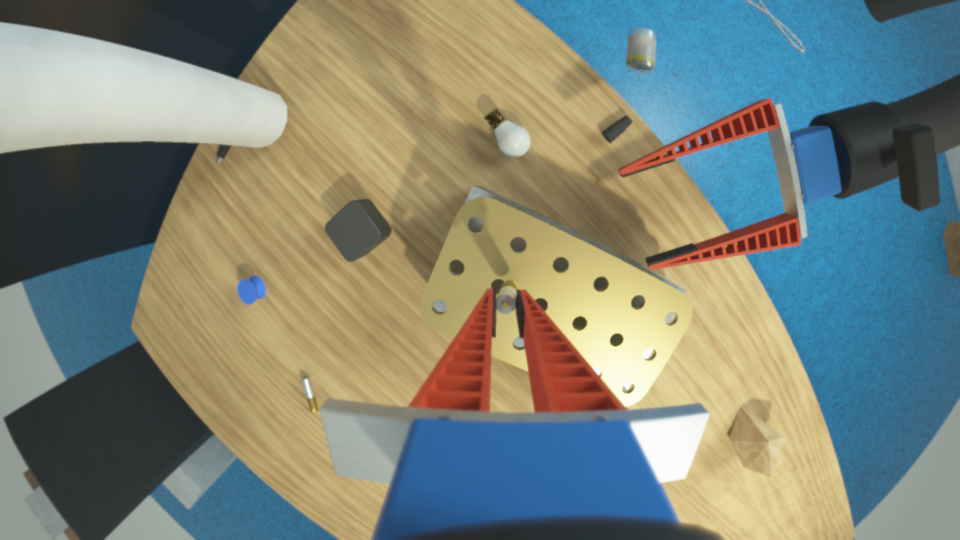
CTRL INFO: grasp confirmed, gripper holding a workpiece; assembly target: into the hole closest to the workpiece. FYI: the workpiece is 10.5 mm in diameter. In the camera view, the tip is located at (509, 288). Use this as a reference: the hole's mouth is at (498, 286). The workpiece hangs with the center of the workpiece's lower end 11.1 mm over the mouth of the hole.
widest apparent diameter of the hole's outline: 16 px
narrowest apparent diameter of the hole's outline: 16 px
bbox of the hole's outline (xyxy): [490, 278, 506, 294]
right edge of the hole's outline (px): (506, 287)
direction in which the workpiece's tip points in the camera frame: [0.13, -0.14, 0.98]
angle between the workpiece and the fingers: 7°
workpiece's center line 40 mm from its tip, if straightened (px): (508, 309)
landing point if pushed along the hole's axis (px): (510, 283)

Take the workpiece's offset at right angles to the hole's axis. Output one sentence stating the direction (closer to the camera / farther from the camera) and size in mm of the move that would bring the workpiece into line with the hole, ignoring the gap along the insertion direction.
Move it 3.1 mm farther from the camera.

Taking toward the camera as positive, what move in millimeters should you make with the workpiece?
-3.1 mm

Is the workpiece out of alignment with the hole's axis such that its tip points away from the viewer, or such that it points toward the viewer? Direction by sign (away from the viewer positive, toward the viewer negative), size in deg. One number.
5

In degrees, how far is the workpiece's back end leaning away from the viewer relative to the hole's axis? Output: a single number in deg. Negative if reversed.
-5

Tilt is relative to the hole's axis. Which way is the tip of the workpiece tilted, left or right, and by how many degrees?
Right, 2 degrees

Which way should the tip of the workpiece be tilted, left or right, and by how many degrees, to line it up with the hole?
Left, 2 degrees

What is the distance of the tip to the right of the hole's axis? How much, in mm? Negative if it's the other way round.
7.3

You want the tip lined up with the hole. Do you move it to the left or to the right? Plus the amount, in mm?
left, 7.3 mm
